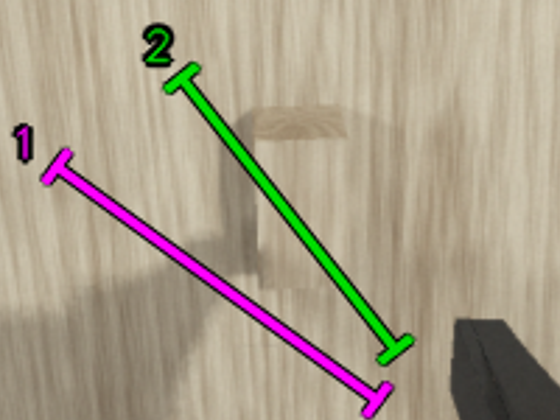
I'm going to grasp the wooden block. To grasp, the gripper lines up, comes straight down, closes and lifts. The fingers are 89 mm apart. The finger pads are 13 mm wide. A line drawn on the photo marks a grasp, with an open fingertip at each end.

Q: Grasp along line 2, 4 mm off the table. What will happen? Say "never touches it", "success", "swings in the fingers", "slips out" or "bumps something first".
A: success
